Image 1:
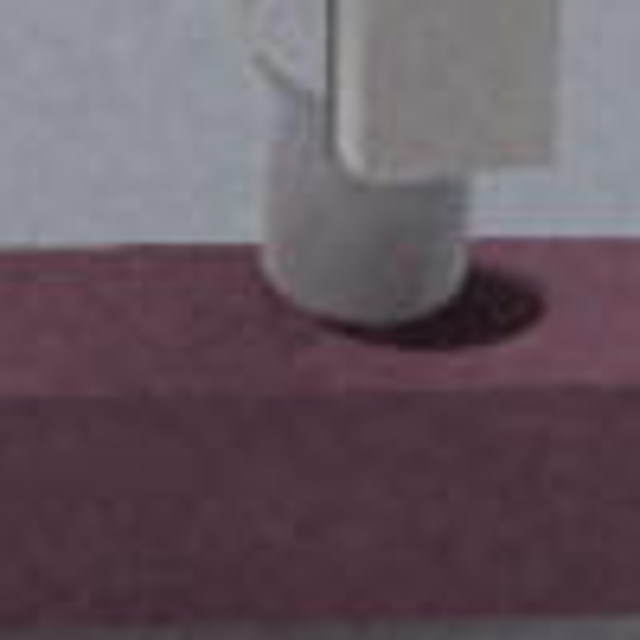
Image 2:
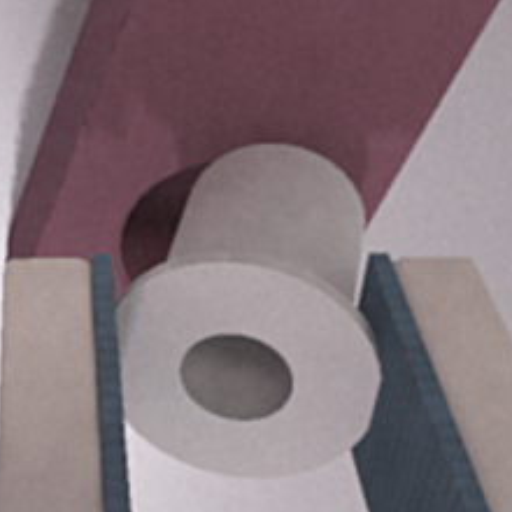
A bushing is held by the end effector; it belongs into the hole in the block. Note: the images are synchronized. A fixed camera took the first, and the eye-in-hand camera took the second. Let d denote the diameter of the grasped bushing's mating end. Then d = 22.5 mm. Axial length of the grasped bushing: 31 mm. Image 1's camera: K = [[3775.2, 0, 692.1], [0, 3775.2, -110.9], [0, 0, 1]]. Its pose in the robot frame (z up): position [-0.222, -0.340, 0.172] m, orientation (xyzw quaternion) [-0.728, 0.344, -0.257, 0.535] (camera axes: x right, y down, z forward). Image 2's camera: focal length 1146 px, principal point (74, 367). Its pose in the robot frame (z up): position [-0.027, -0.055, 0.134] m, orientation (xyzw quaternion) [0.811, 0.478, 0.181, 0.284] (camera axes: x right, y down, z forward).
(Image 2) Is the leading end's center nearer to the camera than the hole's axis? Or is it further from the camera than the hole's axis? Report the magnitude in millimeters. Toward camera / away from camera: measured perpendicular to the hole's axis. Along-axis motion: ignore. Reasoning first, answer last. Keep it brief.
Image 2: leading end at (274, 222), hole at (210, 247)
Image 1: leading end at (362, 258), hole at (435, 303)
Let g be the gap along the axis, d the offset away from image 2's camera, and s the offset to the right in image 2
s ≈ 8.8 mm
In image 2 it looks -1.4 mm out along the axis: 0.56 g + 0.83 d - 0.04 s = -1.4
In image 1 it looks 5.1 mm out along the axis: 0.92 g + 0.23 d + 0.33 s = 5.1
Solving: g = 3.3 mm, d = -3.5 mm
So: nearer, 3.5 mm
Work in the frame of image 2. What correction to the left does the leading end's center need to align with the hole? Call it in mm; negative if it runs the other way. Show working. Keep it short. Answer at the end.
Leading end at (274, 222), hole at (210, 247)
Gap along the axis ≈ 3.3 mm
Pushed straight in, it lands at (270, 208)
Its miss has a component of 67.7 px to the right
Scale that way ≈ 7.71 px/mm
Offset = 67.7 / 7.71 = 8.8 mm
So: 8.8
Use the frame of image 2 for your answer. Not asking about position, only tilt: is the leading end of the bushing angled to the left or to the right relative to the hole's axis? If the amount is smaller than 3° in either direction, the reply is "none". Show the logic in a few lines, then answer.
Leading end at (274, 222)
30 mm back along its center line: (237, 372)
If it were straight, that would be at (318, 371)
The difference has a component of 78.5 px to the left
At about 9.38 px/mm, that's 78.5 / 9.38 = 8.4 mm
Its back end leans asin(8.4 / 30) = 16° that way, so its leading end points to the right
So: right
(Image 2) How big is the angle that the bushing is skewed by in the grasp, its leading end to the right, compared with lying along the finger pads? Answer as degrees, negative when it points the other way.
16
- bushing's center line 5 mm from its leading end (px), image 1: (367, 222)
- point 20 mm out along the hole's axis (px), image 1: (432, 132)
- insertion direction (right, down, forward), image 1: [0.00, 0.96, 0.30]
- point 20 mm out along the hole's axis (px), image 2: (229, 339)
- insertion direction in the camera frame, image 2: [-0.02, -0.63, 0.77]
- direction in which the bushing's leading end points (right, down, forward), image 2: [0.26, -0.64, 0.73]
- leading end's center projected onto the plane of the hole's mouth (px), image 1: (363, 286)
